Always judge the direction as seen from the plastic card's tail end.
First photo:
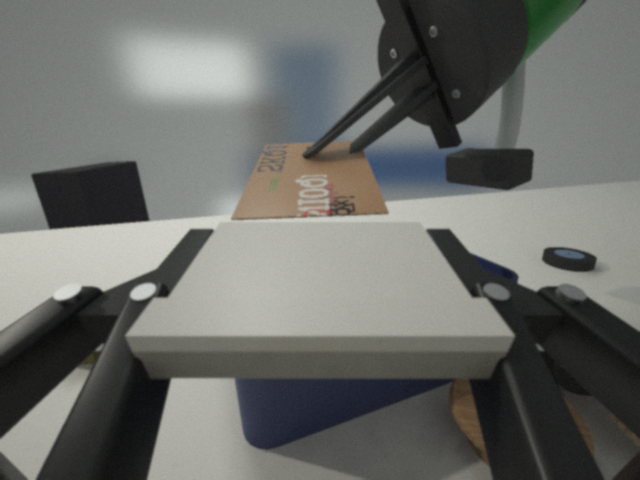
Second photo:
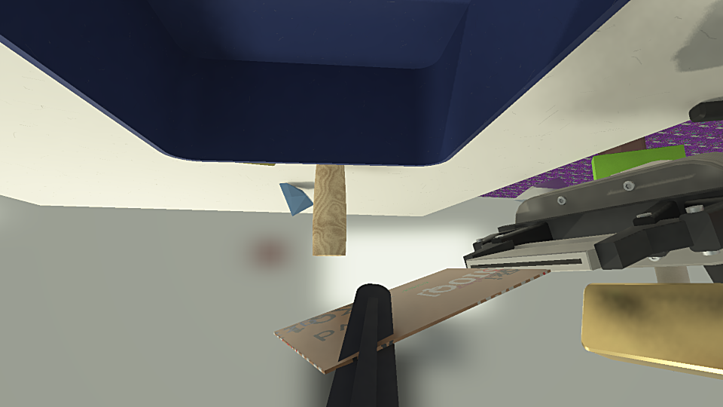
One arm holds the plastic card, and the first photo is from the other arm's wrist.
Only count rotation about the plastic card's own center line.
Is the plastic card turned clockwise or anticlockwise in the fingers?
anticlockwise
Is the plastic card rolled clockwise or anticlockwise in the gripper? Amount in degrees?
anticlockwise, 30 degrees
